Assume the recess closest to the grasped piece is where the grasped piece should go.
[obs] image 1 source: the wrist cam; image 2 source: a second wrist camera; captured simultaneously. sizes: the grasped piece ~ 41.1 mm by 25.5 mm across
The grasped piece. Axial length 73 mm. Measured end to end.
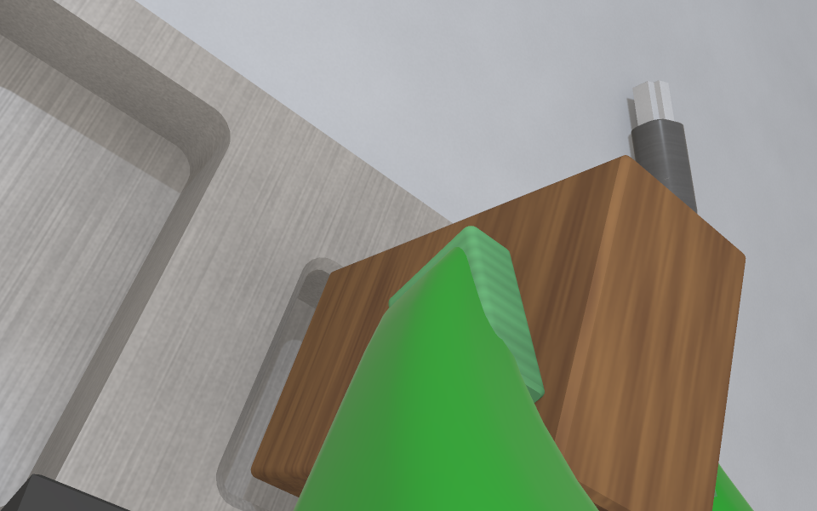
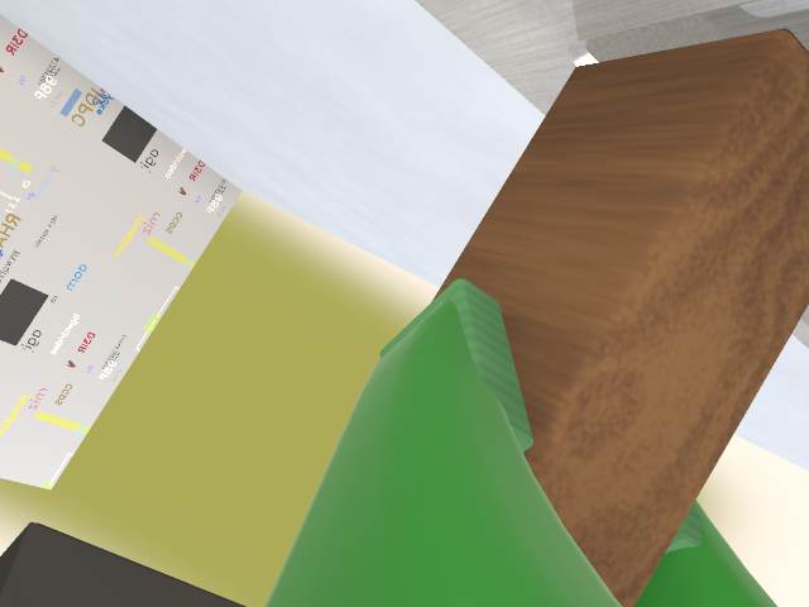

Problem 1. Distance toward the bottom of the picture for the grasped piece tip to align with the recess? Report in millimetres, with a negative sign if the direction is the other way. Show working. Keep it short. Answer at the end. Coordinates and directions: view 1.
Tip at [346, 395], recess at [337, 401]
Gap along the axis ≈ 1.1 mm
Pushed straight in, it lands at [343, 395]
Its miss has a component of 4.4 px toward the top of the picture
Scale that way ≈ 5.38 px/mm
Offset = 4.4 / 5.38 = 0.8 mm
=> 0.8

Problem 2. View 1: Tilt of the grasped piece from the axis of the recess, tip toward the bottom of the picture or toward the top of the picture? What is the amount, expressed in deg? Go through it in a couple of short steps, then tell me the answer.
Tip at [346, 395]
50 mm back along its center line: [532, 367]
If it were straight, that would be at [532, 368]
The difference has a component of 1.0 px toward the top of the picture
At about 7.33 px/mm, that's 1.0 / 7.33 = 0.1 mm
Its rear end leans asin(0.1 / 50) = 0° that way
=> 0°

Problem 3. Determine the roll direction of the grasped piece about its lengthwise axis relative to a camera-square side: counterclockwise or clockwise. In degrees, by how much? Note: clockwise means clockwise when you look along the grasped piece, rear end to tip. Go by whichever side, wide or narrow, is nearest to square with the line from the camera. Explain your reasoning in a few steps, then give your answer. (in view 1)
Across its tip, its midline runs from [308, 497] to [380, 304]
Square to the camera, that would run from [360, 502] to [332, 292]
So it's rolled about 32° clockwise
=> Clockwise, 32°

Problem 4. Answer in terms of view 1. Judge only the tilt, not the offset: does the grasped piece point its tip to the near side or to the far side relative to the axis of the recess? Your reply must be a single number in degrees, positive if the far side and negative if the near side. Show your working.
If it were straight, the grasped piece would be seen about 31° from end-on
It's seen about 31° from end-on
Its rear end leans 31 - 31 = 0°
=> 0

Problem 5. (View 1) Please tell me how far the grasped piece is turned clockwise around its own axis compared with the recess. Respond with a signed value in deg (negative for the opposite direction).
0

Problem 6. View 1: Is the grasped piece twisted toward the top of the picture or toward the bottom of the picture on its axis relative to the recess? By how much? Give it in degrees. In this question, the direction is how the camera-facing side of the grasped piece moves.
0°

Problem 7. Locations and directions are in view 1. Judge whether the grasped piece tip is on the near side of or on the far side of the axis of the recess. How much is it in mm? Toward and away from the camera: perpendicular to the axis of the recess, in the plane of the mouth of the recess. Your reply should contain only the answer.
Far side, 1.5 mm

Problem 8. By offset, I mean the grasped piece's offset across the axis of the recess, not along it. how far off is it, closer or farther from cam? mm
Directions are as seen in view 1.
farther, 1.5 mm
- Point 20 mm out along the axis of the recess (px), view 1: [397, 392]
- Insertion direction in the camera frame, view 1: [-0.58, 0.21, 0.79]
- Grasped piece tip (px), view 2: [718, 102]
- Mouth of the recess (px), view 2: [733, 99]
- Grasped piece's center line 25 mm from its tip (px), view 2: [630, 250]
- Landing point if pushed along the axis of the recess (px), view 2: [722, 96]

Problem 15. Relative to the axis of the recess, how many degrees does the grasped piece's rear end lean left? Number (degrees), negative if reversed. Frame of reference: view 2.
0
